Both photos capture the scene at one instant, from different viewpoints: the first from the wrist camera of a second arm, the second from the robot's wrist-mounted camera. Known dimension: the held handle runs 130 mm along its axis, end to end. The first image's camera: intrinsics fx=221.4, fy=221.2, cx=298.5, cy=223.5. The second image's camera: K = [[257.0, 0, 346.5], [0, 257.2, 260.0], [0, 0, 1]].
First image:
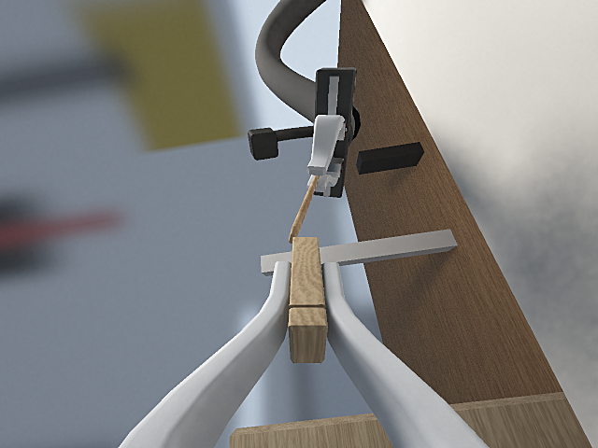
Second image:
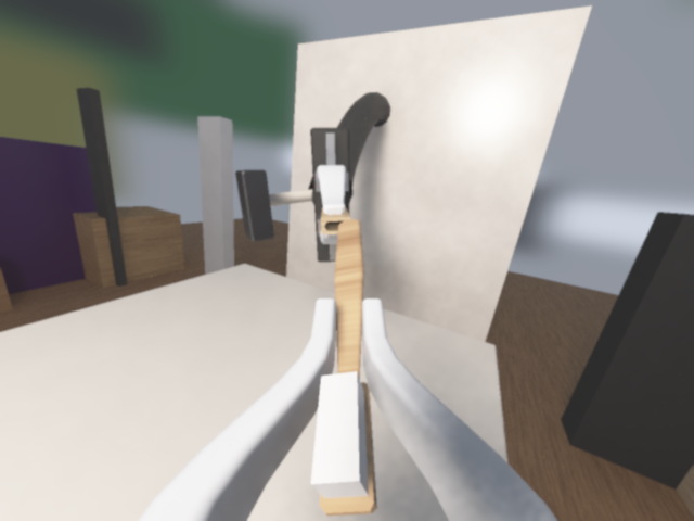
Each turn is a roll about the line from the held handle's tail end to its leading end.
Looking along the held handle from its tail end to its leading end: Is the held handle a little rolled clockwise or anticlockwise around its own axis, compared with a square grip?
anticlockwise
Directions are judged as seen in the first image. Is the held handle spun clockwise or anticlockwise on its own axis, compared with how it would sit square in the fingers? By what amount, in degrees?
13.0° clockwise
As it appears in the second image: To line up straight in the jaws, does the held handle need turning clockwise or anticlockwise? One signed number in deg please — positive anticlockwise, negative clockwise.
-13.0
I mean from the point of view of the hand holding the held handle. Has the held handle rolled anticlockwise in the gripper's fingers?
yes
